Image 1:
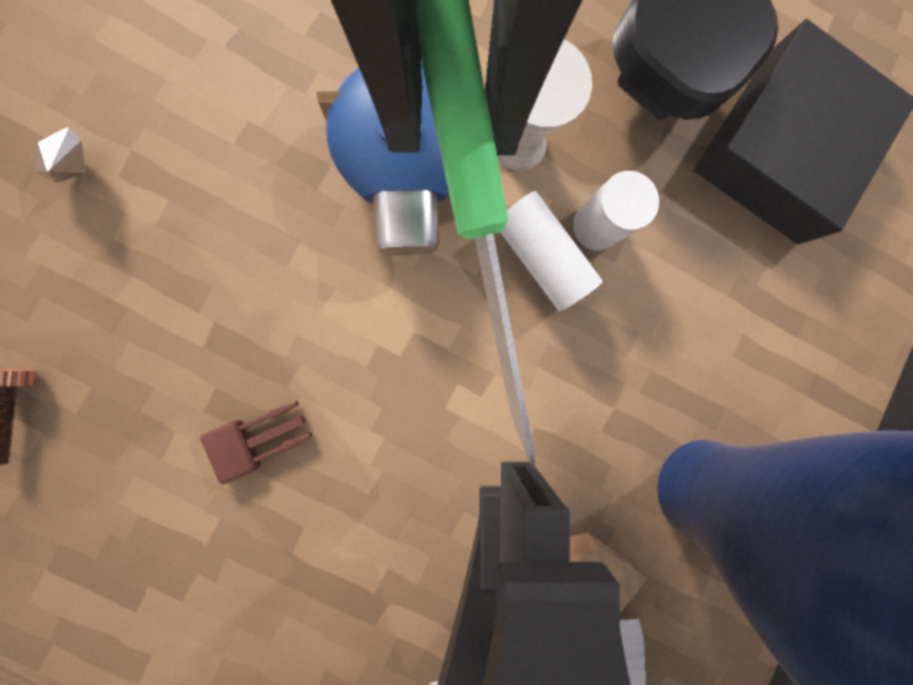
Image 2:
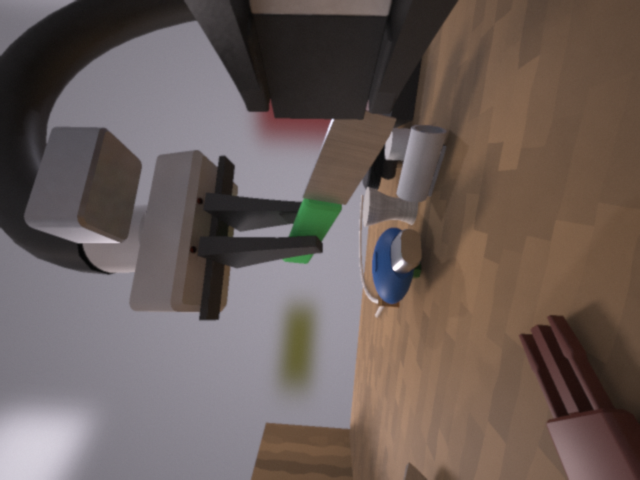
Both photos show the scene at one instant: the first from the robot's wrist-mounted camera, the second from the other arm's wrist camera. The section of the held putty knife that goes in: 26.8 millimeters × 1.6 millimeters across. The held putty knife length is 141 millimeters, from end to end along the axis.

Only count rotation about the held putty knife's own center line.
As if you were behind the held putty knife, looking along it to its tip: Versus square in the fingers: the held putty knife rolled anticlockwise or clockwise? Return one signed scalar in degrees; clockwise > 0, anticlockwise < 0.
-2
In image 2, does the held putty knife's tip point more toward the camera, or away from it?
Toward
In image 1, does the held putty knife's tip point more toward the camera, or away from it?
Away
